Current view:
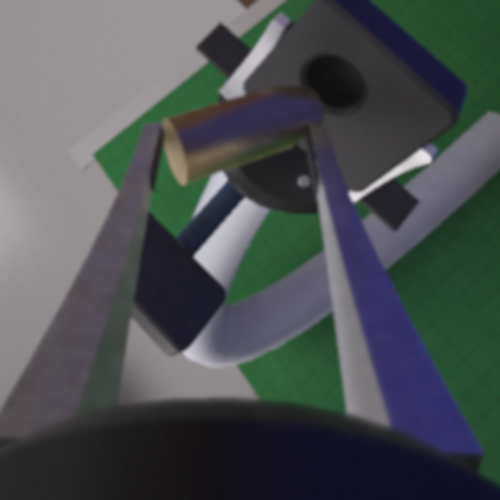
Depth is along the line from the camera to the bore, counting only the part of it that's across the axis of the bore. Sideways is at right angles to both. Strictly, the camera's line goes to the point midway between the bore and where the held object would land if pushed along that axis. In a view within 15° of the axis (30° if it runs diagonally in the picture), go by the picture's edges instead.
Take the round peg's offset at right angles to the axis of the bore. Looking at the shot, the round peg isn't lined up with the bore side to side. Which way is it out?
Left
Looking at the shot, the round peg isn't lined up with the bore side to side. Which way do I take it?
Right
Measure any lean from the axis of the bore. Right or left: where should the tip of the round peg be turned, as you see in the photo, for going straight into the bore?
left
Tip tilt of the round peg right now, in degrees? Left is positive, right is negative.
-30°
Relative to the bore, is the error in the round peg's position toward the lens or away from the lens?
Away from the lens
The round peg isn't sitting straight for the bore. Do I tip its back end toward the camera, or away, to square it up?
Toward
